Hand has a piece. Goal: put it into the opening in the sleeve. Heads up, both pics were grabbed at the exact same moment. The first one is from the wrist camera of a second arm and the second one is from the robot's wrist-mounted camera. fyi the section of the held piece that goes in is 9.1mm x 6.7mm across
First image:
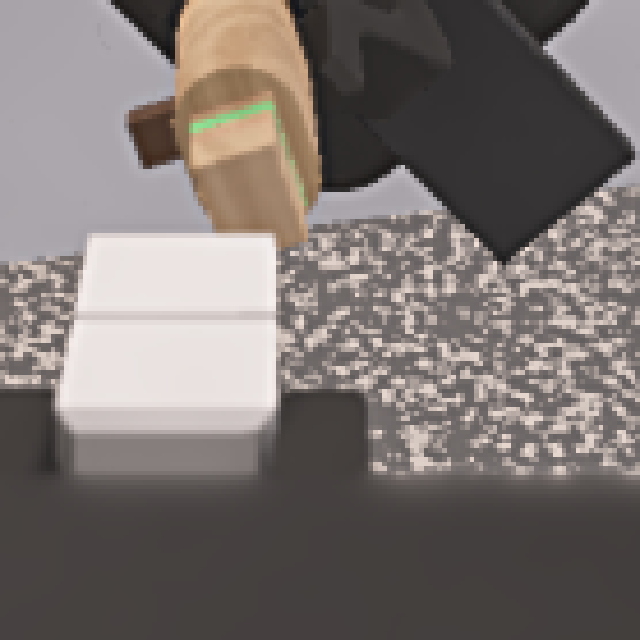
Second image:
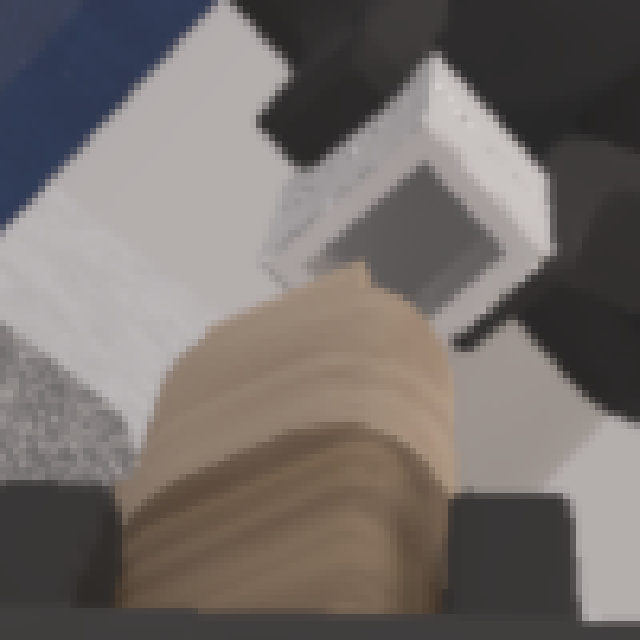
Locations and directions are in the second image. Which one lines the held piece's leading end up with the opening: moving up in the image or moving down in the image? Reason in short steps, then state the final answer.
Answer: Tip at (310, 346), opening at (404, 259)
Gap along the axis ≈ 25.9 mm
Pushed straight in, it lands at (336, 235)
Its miss has a component of 23.2 px up in the image
Scale that way ≈ 15.69 px/mm
Offset = 23.2 / 15.69 = 1.5 mm
Answer: Down
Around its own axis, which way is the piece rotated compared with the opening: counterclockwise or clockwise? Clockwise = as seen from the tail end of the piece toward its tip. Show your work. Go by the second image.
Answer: Across its tip, its midline runs from (237, 378) to (383, 314)
Matched to the opening, that would run from (250, 398) to (370, 294)
So it's rolled about 17° clockwise
Answer: Clockwise
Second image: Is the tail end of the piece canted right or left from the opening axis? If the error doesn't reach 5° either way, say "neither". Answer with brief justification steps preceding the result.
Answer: Tip at (310, 346)
30 mm back along its center line: (285, 537)
If it were straight, that would be at (268, 529)
The difference has a component of 17.6 px right
At about 22.88 px/mm, that's 17.6 / 22.88 = 0.8 mm
Its tail end leans asin(0.8 / 30) = 2° that way, so its tip points left
Answer: neither
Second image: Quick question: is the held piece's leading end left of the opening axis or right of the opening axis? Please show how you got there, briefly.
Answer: Tip at (310, 346), opening at (404, 259)
Gap along the axis ≈ 25.9 mm
Pushed straight in, it lands at (336, 235)
Its miss has a component of 68.8 px left
Scale that way ≈ 16.06 px/mm
Offset = 68.8 / 16.06 = 4.3 mm
Answer: Left
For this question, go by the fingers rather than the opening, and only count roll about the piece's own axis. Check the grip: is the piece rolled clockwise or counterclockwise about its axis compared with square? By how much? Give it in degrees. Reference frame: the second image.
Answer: 25° counterclockwise
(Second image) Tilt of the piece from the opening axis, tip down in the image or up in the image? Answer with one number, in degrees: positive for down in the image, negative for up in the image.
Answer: -1
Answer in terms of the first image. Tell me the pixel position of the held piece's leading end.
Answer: (250, 205)
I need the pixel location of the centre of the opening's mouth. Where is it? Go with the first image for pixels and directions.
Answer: (184, 331)
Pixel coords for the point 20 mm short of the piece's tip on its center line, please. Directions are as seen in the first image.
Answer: (246, 110)
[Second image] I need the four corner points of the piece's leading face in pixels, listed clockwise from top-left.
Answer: (212, 325), (359, 261), (408, 367), (262, 430)
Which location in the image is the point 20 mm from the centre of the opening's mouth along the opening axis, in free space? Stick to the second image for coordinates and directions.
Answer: (394, 344)
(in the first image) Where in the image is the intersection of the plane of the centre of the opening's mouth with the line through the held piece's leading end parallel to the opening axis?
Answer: (246, 361)
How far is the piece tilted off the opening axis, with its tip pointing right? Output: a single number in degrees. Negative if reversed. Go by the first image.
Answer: 2
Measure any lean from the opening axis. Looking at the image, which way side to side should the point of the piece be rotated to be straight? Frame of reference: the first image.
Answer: Left
